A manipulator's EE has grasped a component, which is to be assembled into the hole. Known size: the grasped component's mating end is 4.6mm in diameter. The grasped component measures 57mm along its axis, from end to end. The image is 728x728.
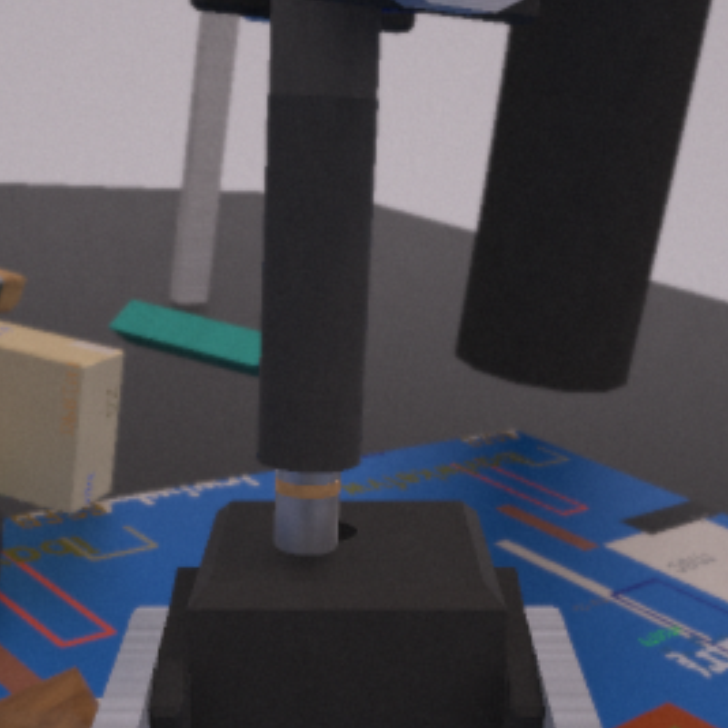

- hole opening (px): (323, 531)
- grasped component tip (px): (305, 545)
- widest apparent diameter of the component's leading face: 63 px
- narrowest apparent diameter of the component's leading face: 20 px
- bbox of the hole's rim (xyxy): [291, 520, 356, 542]
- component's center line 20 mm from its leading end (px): (316, 268)
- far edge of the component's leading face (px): (305, 535)
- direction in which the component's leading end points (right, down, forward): [-0.05, 0.97, 0.24]
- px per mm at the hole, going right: 12.9
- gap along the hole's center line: 1.2 mm
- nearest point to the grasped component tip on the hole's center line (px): (323, 517)
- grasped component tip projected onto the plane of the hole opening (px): (305, 560)
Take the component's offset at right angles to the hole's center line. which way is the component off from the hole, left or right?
left
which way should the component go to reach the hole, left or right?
right
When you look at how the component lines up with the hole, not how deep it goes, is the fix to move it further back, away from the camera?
Yes
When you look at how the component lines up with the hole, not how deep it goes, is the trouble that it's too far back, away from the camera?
No
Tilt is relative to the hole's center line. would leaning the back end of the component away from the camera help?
no
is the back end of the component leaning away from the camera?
yes
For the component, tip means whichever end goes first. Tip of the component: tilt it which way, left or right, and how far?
3° to the right
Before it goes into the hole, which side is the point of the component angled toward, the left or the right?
It's angled toward the left.
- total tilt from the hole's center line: 3 degrees
